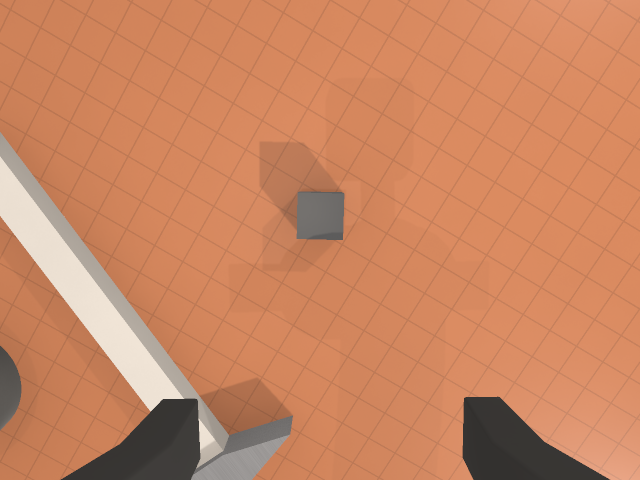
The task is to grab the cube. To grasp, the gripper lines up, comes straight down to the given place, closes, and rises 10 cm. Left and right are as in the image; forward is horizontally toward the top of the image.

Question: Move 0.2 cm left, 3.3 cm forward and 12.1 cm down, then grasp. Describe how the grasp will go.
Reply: It's held firmly, and lifts cleanly.

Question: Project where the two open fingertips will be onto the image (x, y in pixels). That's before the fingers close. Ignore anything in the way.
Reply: [256, 240] and [393, 239]

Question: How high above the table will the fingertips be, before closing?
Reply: 1.5 cm
